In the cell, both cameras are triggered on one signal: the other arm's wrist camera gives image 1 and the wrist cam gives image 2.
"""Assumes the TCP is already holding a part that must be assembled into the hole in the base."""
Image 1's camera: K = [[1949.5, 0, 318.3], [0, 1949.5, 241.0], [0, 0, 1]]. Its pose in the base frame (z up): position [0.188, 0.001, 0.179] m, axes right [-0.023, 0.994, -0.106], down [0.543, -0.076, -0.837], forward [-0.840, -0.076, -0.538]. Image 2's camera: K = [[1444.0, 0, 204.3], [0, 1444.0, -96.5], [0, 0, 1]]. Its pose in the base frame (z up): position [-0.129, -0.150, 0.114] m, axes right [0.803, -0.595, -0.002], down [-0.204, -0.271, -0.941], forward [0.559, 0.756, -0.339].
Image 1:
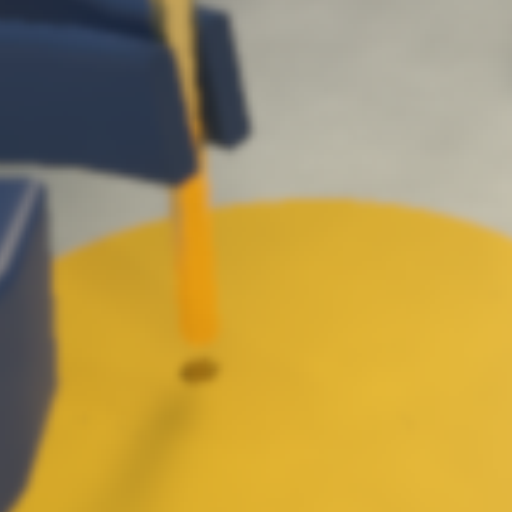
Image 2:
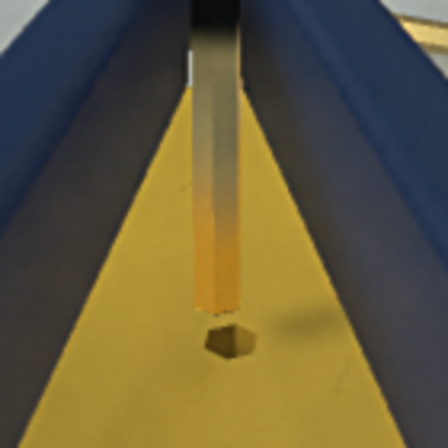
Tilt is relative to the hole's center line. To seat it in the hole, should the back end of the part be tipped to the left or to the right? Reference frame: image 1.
left

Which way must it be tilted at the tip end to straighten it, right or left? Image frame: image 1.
right

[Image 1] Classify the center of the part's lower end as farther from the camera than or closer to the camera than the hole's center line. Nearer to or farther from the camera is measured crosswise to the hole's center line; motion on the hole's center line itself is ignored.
farther

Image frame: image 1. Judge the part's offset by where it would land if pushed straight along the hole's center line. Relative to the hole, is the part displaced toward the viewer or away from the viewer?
Away from the viewer

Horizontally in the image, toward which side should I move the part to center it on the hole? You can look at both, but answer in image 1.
The left.

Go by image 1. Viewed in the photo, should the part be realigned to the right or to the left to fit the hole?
Left

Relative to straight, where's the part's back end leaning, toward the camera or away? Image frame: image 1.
It's leaning toward the camera.

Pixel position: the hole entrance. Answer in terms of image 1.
(199, 371)

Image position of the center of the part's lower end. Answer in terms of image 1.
(200, 336)

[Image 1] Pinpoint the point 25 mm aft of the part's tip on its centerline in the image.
(189, 195)

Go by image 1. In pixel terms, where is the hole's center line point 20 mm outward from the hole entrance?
(180, 258)

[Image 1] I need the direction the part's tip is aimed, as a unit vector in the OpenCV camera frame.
[0.03, 0.81, 0.58]

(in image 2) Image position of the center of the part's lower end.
(217, 303)

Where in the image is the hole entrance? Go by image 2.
(231, 341)

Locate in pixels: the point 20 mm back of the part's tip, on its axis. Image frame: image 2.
(216, 140)

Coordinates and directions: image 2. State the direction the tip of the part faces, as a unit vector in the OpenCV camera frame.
[0.01, 0.97, 0.25]

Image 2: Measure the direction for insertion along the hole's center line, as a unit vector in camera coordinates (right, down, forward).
[0.00, 0.94, 0.34]

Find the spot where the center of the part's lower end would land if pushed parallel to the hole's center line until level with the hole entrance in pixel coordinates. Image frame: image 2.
(217, 342)

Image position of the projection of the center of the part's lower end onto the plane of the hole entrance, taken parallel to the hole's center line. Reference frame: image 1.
(205, 365)
